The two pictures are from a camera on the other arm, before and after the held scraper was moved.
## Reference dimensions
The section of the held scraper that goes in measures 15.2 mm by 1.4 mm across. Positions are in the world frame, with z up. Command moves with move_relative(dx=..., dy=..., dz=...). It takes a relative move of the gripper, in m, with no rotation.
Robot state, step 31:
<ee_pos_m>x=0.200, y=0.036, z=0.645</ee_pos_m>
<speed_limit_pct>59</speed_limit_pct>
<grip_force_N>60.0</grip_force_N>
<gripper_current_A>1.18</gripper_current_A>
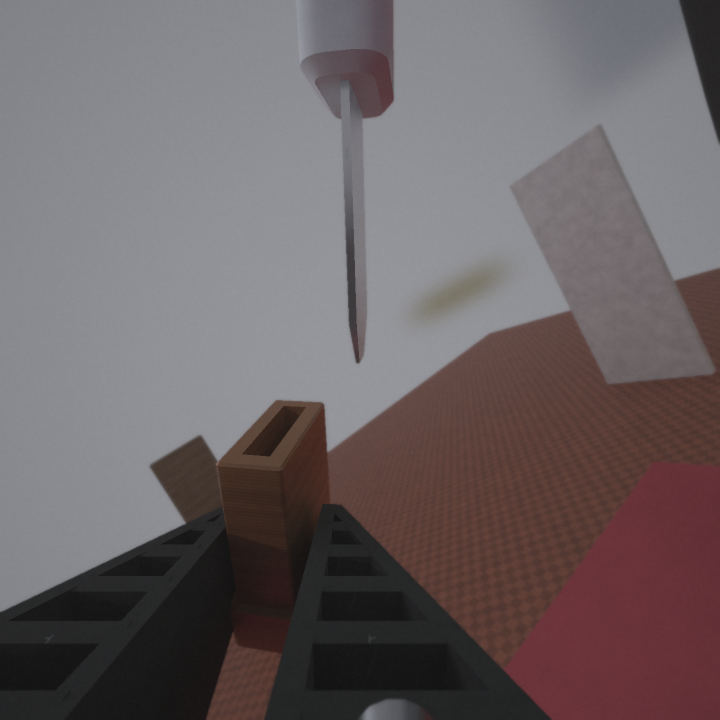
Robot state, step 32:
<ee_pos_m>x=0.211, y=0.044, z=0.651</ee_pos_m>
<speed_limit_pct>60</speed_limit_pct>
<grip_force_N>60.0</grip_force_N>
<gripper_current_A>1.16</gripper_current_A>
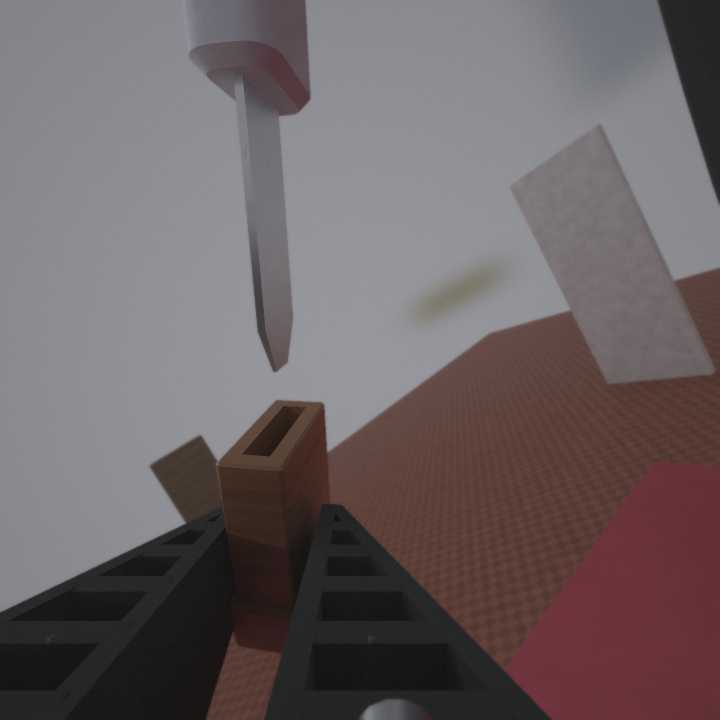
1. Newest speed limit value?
60%
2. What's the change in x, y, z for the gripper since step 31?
x=0.011, y=0.008, z=0.006
